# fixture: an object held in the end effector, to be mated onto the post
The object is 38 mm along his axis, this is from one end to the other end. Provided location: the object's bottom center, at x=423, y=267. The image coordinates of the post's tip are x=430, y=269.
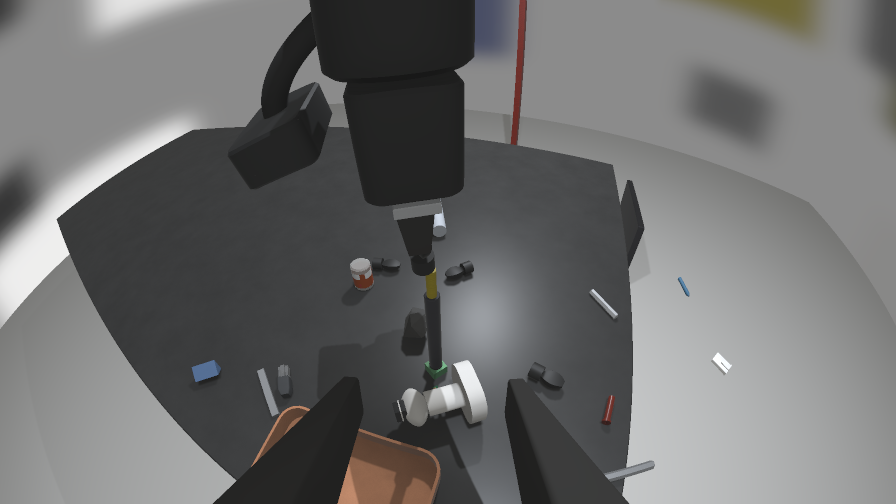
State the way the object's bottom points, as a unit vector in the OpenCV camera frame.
[0.02, 0.69, 0.73]
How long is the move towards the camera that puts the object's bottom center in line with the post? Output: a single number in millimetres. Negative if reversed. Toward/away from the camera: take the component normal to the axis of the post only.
-1
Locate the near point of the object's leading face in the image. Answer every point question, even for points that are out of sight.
x=424, y=276
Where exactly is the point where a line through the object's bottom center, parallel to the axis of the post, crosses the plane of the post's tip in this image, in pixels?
x=423, y=270
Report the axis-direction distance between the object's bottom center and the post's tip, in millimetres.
3 mm
